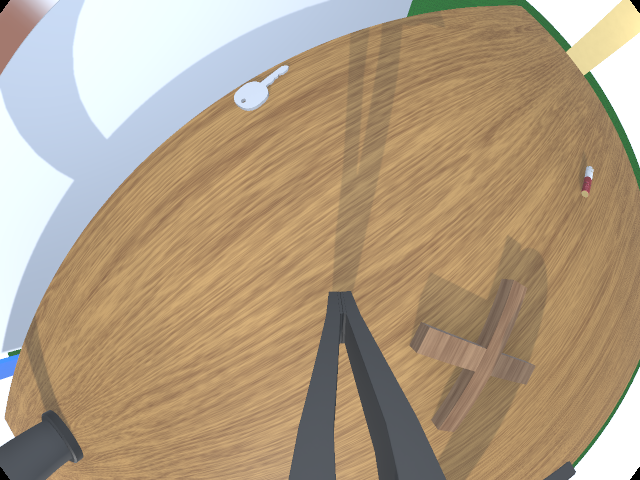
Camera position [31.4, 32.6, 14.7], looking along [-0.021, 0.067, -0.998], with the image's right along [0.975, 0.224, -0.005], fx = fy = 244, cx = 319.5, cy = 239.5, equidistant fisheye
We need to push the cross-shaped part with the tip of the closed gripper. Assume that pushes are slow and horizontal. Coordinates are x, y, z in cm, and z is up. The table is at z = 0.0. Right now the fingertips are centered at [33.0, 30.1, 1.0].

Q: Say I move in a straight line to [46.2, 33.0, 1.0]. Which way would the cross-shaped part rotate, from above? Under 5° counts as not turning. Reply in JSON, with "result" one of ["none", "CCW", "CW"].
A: {"result": "CW"}
